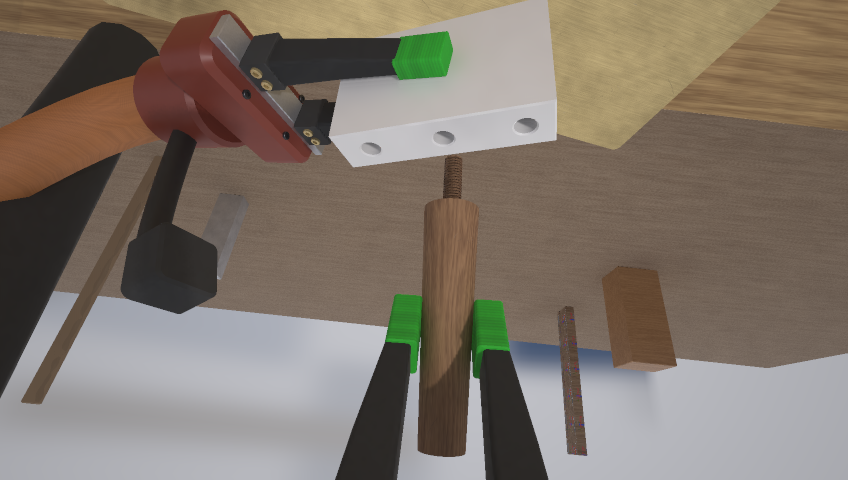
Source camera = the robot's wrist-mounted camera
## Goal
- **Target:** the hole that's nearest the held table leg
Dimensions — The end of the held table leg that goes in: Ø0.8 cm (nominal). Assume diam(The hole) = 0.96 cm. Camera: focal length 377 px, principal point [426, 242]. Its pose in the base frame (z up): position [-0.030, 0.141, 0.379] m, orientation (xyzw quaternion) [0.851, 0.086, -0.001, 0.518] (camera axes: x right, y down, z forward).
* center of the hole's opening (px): [443, 139]
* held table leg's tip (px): [453, 159]
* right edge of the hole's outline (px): [454, 139]
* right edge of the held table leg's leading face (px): [462, 159]
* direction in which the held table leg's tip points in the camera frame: [0.06, -0.95, 0.30]
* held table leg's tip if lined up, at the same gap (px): [442, 158]
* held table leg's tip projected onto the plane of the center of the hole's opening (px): [454, 139]
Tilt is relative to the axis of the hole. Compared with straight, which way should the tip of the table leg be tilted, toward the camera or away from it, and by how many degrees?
Away from the camera, 6.0°
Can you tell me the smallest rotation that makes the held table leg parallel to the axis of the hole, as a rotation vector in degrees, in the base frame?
[-6, -1, 0]
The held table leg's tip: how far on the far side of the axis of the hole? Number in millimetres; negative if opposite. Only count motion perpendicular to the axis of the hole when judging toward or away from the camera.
-0.1
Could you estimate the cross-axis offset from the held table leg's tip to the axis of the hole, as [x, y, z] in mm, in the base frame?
[-5.0, -0.9, 0.1]
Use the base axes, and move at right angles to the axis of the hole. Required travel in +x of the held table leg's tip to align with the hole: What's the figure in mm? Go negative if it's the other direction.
-5.0
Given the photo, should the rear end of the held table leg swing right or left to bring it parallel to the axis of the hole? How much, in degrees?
0.3 deg left
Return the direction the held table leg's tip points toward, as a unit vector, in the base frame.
[-0.06, 0.17, -0.98]
